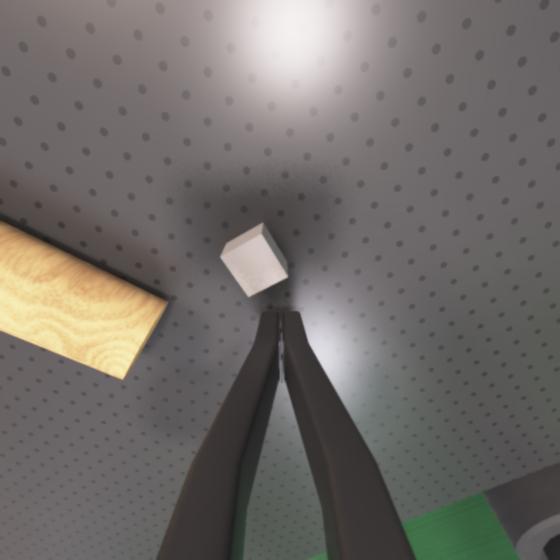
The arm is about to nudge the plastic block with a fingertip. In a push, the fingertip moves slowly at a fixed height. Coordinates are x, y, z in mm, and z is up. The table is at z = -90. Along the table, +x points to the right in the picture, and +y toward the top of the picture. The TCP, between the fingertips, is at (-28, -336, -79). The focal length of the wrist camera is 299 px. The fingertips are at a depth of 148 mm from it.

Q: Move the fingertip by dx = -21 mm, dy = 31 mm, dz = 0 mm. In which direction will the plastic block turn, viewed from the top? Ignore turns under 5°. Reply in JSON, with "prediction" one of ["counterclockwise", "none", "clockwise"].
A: {"prediction": "clockwise"}

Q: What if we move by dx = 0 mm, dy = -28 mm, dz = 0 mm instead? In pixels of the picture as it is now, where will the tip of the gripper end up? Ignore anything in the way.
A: (280, 373)

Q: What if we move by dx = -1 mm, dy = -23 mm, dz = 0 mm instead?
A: (279, 366)

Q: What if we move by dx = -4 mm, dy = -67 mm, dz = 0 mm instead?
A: (273, 423)
